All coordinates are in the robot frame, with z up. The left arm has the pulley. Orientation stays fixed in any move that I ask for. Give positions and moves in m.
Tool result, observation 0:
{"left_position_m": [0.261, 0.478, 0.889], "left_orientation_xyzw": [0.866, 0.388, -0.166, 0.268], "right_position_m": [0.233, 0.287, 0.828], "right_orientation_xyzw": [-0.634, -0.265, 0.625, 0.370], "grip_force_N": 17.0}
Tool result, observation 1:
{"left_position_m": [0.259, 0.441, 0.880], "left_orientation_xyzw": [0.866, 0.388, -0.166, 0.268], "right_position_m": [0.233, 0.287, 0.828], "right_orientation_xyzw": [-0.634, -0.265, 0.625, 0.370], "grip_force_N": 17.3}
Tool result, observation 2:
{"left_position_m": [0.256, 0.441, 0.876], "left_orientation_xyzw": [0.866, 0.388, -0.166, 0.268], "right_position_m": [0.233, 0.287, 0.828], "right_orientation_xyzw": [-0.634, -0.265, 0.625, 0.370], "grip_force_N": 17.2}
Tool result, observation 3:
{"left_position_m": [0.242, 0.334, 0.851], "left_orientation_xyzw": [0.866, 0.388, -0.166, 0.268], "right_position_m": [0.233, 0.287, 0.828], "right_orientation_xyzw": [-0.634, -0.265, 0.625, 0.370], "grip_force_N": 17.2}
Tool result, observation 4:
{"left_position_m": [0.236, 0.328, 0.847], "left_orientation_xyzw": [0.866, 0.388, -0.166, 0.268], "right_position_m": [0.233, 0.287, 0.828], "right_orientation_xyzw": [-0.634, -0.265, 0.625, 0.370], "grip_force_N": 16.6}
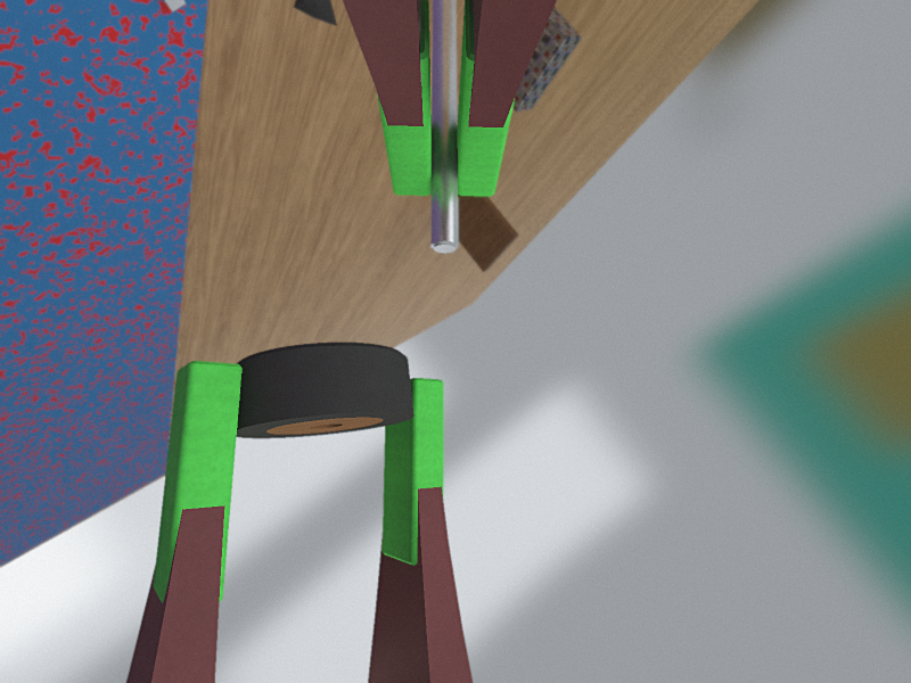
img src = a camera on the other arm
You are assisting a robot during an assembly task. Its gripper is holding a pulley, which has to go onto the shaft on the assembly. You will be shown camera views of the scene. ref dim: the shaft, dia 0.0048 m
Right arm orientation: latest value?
[-0.634, -0.265, 0.625, 0.370]
